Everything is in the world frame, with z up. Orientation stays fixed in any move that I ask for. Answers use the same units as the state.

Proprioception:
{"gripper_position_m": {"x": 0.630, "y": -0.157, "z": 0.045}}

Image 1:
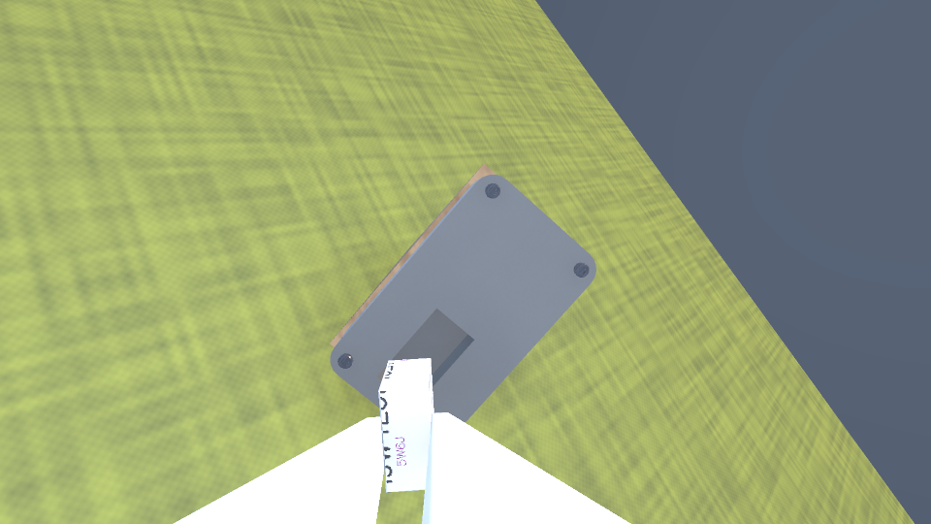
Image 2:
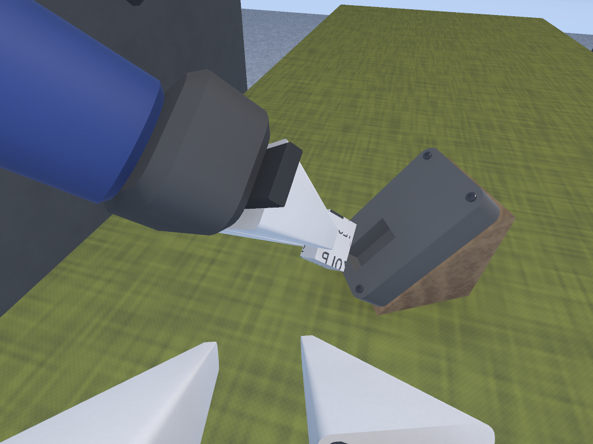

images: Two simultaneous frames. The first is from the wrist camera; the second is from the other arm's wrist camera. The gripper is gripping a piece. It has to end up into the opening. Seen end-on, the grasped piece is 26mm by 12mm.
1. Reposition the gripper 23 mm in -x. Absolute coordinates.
{"x": 0.607, "y": -0.157, "z": 0.045}
